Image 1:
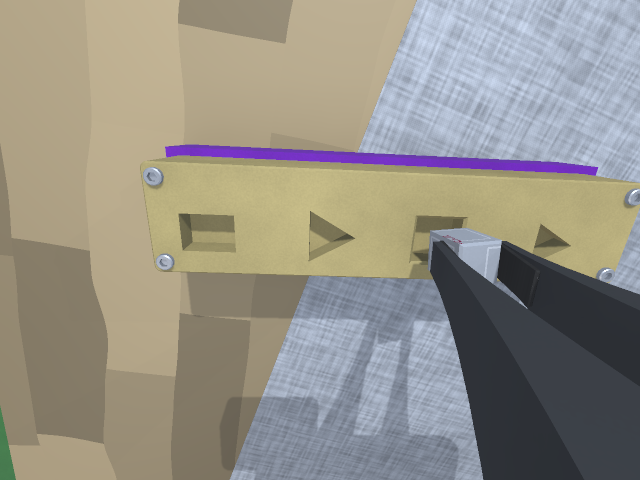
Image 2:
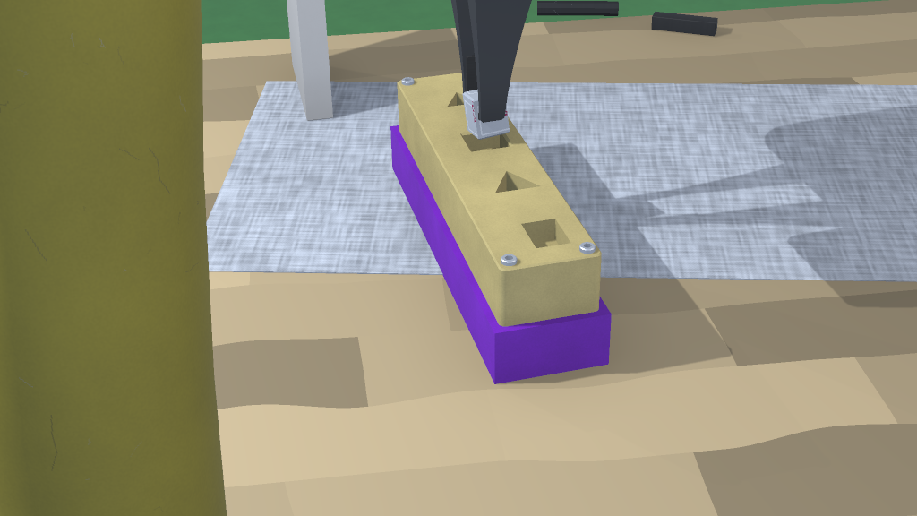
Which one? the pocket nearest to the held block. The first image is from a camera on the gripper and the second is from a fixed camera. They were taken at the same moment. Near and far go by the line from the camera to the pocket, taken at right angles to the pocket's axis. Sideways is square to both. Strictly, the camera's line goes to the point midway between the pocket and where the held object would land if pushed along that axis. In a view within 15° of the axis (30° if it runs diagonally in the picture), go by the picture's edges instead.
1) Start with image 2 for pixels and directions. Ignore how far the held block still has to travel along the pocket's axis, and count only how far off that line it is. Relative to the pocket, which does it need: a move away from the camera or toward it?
toward

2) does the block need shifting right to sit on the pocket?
no

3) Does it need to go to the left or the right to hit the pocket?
left

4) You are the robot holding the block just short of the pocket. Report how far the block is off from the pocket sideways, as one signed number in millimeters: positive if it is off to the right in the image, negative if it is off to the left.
+1.2 mm

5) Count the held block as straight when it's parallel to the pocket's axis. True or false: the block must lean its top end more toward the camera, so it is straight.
True

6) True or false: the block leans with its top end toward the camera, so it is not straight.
False

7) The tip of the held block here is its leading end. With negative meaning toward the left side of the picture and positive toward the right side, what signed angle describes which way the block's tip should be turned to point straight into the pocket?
-7°

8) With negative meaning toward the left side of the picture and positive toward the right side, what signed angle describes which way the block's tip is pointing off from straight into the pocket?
+7°

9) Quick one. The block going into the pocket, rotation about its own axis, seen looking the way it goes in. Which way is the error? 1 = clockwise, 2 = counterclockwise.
2
